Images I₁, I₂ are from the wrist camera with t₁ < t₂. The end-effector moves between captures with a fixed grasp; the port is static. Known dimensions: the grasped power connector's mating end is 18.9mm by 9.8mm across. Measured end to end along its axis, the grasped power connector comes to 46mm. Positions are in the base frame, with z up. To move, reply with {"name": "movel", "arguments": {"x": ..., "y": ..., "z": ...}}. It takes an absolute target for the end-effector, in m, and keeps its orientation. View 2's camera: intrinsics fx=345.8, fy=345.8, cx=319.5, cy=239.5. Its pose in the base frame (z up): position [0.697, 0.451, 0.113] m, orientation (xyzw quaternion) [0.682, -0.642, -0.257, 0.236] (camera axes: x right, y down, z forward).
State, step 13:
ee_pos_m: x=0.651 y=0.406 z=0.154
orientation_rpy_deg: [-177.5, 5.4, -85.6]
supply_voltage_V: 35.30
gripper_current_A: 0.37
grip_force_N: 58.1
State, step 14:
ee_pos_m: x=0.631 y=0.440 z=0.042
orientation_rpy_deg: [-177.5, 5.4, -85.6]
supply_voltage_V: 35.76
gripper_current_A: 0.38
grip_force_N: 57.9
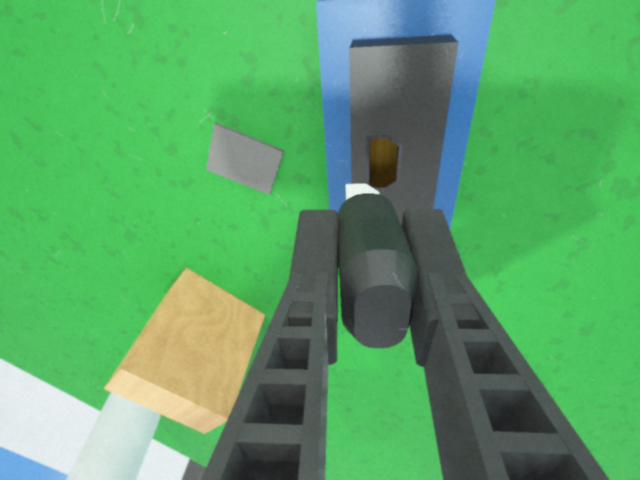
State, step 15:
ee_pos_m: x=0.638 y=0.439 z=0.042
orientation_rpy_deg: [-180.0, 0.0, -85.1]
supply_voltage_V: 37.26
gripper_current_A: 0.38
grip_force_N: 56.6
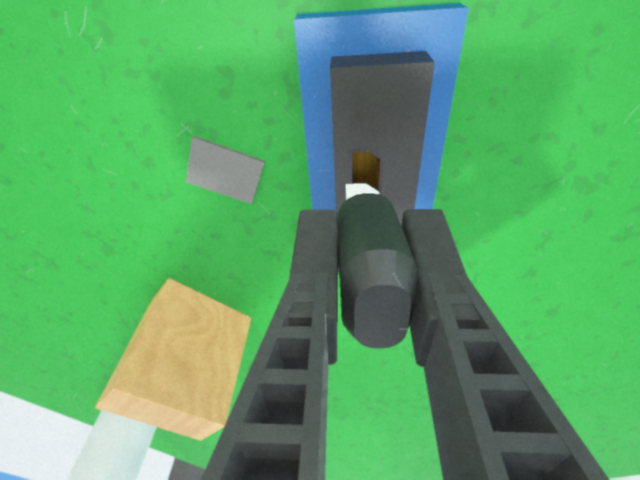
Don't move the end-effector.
{"name": "movel", "arguments": {"x": 0.638, "y": 0.439, "z": 0.042}}
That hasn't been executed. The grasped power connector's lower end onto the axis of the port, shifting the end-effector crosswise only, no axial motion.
{"name": "movel", "arguments": {"x": 0.635, "y": 0.436, "z": 0.042}}
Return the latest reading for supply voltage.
37.26 V
